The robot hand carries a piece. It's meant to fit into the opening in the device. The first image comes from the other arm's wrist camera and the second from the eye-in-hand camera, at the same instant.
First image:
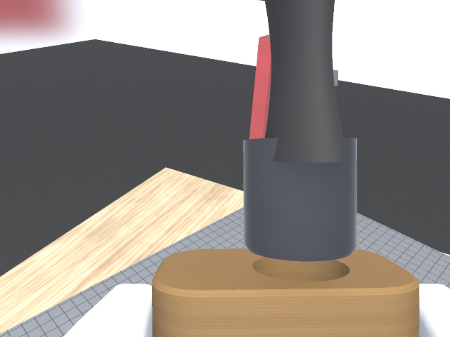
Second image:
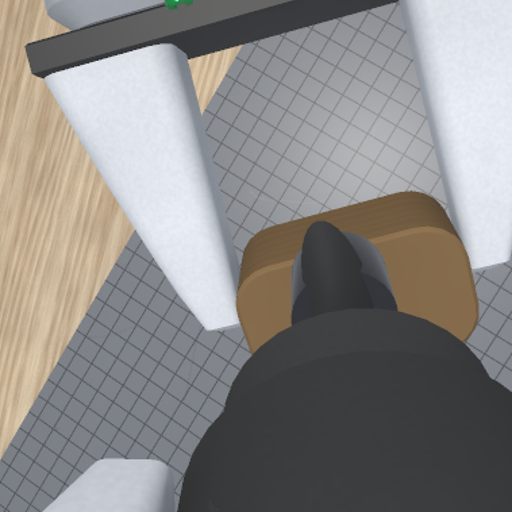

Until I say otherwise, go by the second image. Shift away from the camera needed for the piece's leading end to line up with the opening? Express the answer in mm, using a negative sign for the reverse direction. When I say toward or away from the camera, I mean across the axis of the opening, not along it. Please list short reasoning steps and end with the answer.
The second image: tip at (338, 273), opening at (337, 312)
The first image: tip at (298, 247), opening at (300, 266)
Let g be the gap along the axis, d the offset away from the second image's camera, and s the offset to the right in the second image
s ≈ 1.0 mm
In the second image it looks -6.3 mm out along the axis: 0.48 g + 0.88 d - 0.01 s = -6.3
In the first image it looks 2.6 mm out along the axis: 0.96 g + 0.27 d - 0.02 s = 2.6
Solving: g = 5.6 mm, d = -10.2 mm
Final answer: +10.2

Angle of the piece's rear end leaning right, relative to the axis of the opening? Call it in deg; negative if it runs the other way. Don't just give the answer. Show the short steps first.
Tip at (338, 273)
50 mm back along its center line: (367, 484)
If it were straight, that would be at (367, 484)
The difference has a component of 0.0 px right
At about 9.76 px/mm, that's 0.0 / 9.76 = 0.0 mm
Its rear end leans asin(0.0 / 50) = 0° that way
Final answer: 0
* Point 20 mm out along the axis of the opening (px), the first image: (299, 148)
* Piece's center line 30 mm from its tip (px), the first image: (298, 35)
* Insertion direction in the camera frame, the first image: [0.01, 1.00, 0.03]
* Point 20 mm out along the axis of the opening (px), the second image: (345, 375)
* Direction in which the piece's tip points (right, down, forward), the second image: [0.01, -0.39, 0.92]
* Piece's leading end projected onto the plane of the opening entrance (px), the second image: (336, 259)
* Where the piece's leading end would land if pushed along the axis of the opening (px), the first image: (298, 286)

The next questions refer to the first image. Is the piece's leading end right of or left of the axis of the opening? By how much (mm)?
Left, 0.2 mm

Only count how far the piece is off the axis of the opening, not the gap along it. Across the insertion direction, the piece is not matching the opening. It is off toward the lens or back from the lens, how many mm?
Toward the lens, 10.4 mm.

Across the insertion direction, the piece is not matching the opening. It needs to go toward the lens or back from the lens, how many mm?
Back from the lens, 10.4 mm.
